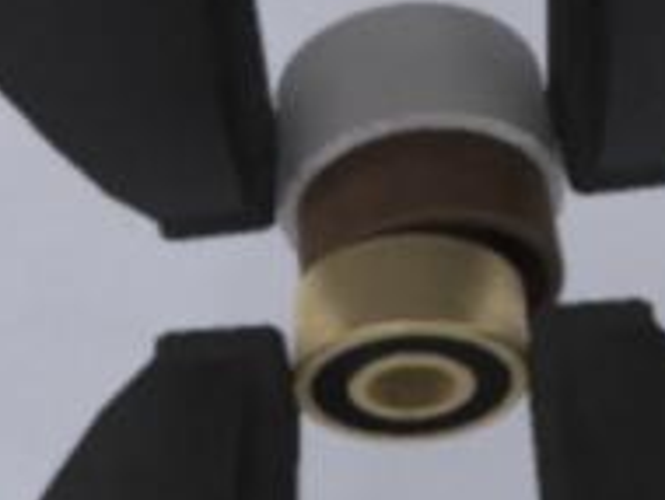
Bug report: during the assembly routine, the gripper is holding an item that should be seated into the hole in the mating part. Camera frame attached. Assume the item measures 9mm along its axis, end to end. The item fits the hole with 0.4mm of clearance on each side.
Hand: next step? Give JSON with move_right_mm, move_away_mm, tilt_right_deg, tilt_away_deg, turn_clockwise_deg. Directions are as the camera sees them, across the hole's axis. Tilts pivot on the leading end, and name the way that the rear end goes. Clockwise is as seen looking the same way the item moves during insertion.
{"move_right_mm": 2.3, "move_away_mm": 0.9, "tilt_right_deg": 4, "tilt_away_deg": -1, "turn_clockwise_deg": 0}
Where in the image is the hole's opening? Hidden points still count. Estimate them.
(435, 296)
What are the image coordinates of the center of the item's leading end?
(409, 301)
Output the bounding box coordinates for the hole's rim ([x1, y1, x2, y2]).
[316, 224, 550, 360]
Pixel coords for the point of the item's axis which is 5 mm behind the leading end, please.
(411, 351)
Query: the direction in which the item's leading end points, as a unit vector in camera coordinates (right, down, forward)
[-0.09, -0.75, 0.65]
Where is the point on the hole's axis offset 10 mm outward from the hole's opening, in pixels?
(447, 394)
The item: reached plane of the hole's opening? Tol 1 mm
Yes
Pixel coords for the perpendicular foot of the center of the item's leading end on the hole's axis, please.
(436, 303)
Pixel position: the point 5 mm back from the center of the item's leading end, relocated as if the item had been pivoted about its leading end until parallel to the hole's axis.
(414, 350)
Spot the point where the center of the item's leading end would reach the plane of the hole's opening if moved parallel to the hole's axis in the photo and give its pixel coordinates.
(408, 293)
